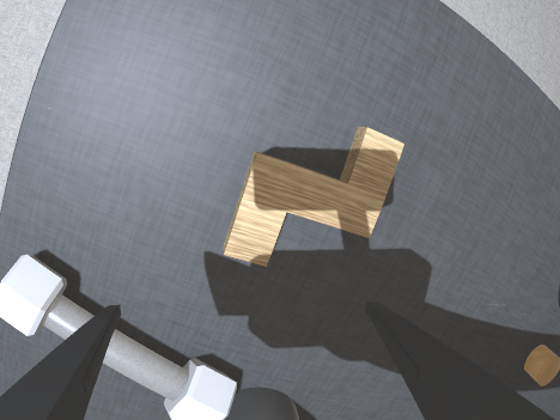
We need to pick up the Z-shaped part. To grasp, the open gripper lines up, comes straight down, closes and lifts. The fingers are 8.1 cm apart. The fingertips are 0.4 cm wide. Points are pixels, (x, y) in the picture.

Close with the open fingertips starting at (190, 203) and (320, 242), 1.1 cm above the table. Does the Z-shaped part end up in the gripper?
Yes
